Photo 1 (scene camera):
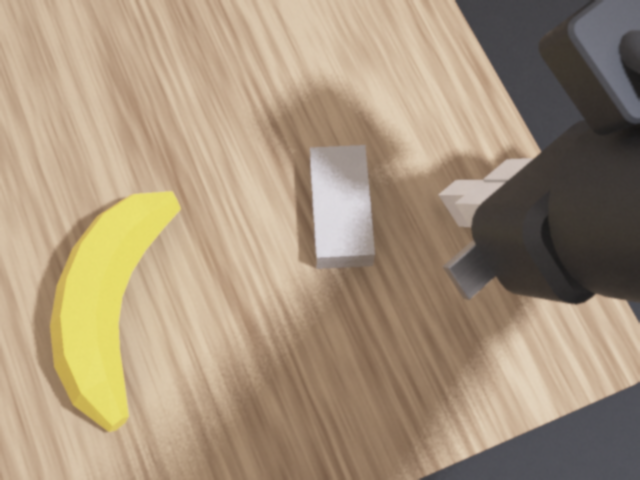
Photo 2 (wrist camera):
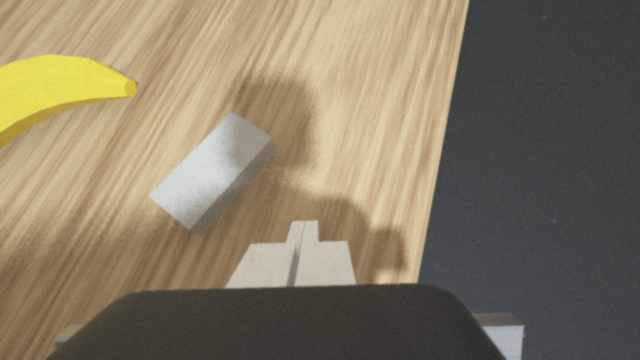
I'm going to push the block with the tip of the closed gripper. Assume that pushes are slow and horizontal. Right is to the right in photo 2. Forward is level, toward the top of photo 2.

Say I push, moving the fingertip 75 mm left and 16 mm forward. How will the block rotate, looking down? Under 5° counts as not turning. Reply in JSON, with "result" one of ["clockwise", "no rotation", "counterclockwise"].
{"result": "clockwise"}

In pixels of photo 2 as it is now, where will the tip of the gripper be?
(158, 208)

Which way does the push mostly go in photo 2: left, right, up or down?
left

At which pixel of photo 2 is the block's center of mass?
(217, 172)

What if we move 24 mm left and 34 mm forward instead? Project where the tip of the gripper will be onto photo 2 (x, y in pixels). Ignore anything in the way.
(260, 175)

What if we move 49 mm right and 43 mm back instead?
(420, 341)
